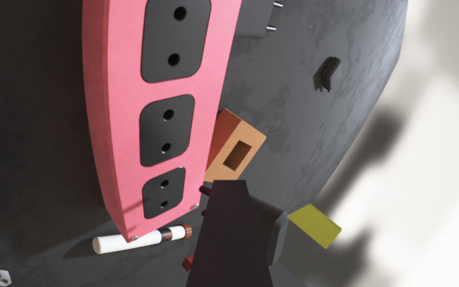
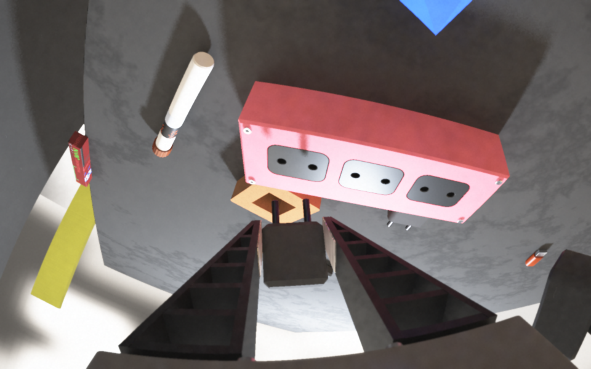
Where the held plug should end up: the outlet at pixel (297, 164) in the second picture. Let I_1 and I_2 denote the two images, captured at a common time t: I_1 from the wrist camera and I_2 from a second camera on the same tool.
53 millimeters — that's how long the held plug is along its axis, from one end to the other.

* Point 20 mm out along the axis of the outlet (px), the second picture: [290, 192]
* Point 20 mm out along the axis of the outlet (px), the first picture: [184, 217]
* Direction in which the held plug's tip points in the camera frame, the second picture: [-0.07, -0.89, 0.46]
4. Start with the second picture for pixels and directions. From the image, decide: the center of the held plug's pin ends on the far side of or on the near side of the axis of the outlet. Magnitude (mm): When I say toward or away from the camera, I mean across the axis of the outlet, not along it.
Far side, 16.5 mm
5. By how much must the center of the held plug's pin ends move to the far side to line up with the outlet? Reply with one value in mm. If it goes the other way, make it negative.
-16.5
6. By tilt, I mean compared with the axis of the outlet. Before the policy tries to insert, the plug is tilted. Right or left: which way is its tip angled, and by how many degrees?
Left, 15.1 degrees
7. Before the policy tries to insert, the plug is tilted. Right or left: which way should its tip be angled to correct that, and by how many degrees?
Right, 15.1 degrees
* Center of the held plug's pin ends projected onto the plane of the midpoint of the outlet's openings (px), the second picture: [295, 179]
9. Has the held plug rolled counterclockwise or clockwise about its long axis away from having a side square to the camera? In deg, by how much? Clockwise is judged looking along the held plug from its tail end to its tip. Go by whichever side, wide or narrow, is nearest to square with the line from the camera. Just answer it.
Clockwise, 2.7°
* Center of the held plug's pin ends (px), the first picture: [202, 200]
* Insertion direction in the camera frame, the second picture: [0.18, -0.82, 0.54]
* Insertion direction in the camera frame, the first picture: [-0.68, -0.54, 0.50]
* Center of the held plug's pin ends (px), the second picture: [290, 200]
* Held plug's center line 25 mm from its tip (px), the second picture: [293, 239]
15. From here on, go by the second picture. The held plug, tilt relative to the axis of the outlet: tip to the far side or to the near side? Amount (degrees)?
Near side, 4.7°
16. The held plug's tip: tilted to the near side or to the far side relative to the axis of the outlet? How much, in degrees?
Near side, 4.7°
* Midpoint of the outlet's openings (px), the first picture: [164, 194]
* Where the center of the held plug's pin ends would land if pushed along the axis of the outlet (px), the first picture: [186, 184]
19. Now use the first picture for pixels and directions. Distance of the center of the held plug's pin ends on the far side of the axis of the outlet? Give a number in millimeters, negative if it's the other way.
+8.2
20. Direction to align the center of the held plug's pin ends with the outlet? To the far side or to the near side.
Near side
